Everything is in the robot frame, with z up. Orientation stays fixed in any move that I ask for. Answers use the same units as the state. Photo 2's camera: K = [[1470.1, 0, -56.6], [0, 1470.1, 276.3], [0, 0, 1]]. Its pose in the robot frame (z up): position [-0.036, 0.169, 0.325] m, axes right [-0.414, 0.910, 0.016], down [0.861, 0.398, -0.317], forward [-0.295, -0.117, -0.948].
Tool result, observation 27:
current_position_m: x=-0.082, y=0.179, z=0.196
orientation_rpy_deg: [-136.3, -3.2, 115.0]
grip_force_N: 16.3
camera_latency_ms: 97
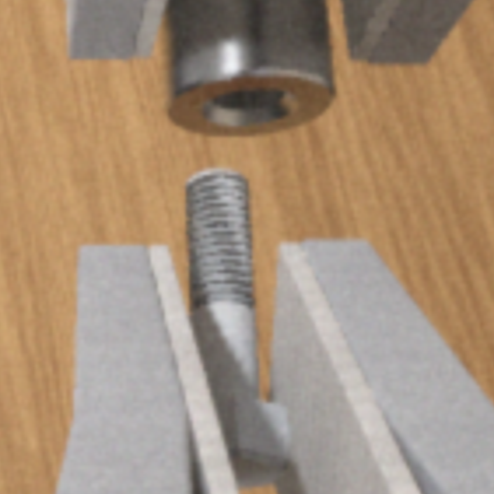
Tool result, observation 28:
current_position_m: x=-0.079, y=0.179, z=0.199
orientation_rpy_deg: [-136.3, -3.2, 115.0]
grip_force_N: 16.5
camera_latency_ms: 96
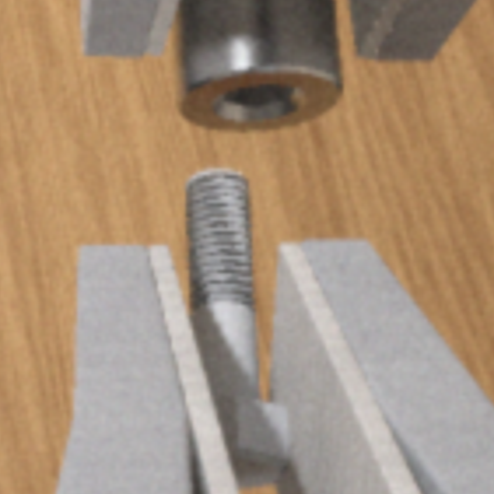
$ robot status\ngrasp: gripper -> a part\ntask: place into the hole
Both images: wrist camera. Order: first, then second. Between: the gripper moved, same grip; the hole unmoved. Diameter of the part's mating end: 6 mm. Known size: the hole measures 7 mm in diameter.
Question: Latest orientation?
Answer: [-136.3, -3.2, 115.0]
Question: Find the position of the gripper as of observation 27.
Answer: x=-0.082, y=0.179, z=0.196
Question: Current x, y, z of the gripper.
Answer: x=-0.079, y=0.179, z=0.199
